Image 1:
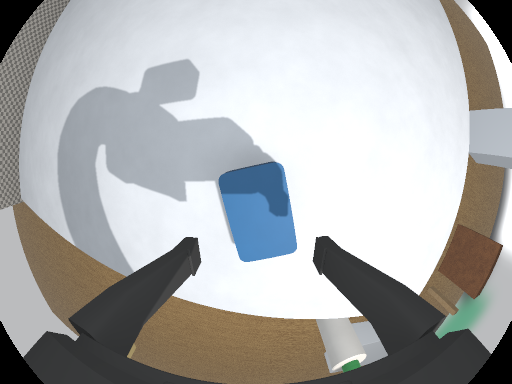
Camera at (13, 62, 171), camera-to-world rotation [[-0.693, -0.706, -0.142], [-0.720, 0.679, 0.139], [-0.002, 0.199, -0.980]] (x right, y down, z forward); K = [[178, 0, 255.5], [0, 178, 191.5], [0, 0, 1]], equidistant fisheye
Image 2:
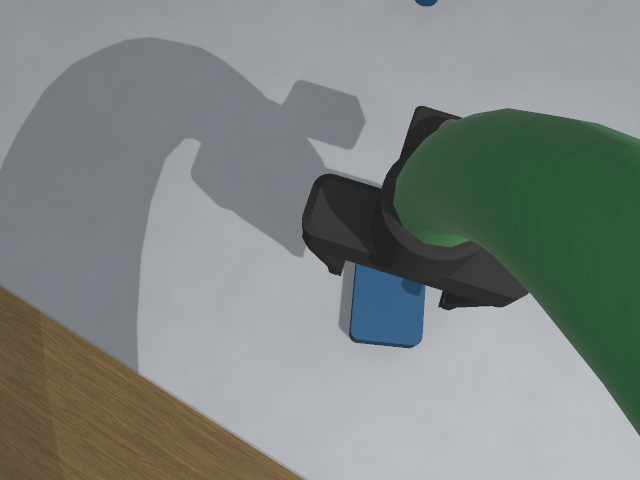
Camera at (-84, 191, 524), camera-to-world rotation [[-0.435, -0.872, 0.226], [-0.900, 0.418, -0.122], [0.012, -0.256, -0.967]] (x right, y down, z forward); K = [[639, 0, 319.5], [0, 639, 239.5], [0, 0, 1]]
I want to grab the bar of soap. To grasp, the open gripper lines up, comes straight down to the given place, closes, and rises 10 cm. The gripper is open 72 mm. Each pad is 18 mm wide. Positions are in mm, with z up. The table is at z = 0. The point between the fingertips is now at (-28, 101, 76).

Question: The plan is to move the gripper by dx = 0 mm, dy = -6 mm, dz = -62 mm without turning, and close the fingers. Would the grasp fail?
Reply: No.
